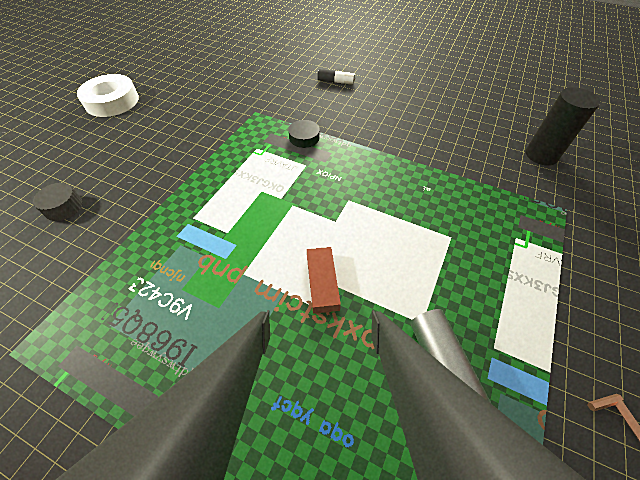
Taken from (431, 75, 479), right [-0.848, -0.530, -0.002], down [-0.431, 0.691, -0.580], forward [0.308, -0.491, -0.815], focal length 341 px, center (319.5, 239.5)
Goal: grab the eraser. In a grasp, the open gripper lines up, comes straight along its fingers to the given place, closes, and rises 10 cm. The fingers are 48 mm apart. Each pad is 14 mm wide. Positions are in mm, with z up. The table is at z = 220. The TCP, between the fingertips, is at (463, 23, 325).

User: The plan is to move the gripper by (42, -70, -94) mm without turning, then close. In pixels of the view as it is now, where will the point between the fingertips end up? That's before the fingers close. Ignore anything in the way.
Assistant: (322, 272)

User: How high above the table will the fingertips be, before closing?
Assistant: 12 mm

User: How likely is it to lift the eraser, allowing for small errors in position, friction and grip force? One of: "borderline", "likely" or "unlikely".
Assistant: likely

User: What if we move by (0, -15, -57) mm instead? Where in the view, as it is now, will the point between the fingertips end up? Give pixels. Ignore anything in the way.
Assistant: (333, 338)

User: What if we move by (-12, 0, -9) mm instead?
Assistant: (342, 344)

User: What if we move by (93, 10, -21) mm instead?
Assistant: (178, 271)

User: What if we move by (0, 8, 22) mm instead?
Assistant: (310, 318)

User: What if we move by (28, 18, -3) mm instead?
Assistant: (251, 327)

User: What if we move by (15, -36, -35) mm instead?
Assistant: (330, 286)

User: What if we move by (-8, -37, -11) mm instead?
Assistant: (368, 284)

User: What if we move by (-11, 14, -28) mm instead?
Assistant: (325, 379)
